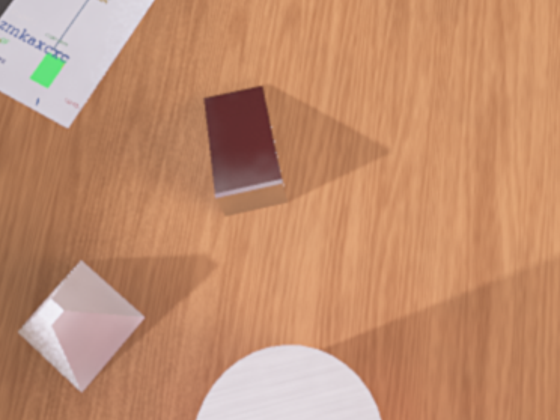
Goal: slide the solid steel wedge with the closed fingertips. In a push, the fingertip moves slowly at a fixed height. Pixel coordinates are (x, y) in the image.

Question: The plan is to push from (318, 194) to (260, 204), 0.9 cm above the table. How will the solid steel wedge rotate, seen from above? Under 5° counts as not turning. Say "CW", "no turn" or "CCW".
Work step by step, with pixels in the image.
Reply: In the image, it goes mostly left.
The center of mass is at (245, 159).
The push's line passes below the center of mass.
Pushing left, below the center of mass, turns it clockwise.
Answer: CW
